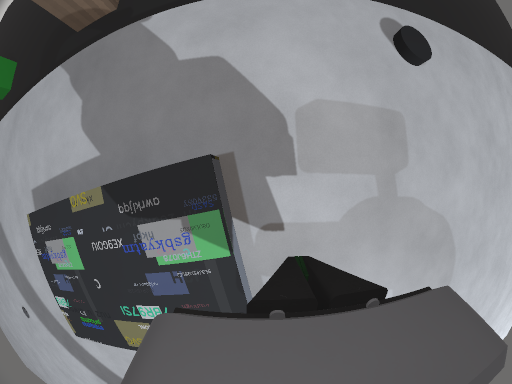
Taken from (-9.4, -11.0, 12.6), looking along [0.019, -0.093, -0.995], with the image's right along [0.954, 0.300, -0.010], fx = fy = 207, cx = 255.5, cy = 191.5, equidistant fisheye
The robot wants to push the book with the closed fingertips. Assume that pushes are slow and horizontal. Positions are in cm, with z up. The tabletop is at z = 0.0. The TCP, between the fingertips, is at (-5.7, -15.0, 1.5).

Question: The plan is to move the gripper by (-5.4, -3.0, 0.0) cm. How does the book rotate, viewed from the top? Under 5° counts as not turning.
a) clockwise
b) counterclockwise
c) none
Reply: c

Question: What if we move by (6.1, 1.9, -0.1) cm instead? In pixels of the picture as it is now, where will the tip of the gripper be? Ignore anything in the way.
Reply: (388, 249)

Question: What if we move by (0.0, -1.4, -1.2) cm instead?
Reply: (287, 270)

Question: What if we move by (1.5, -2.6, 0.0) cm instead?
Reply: (303, 299)
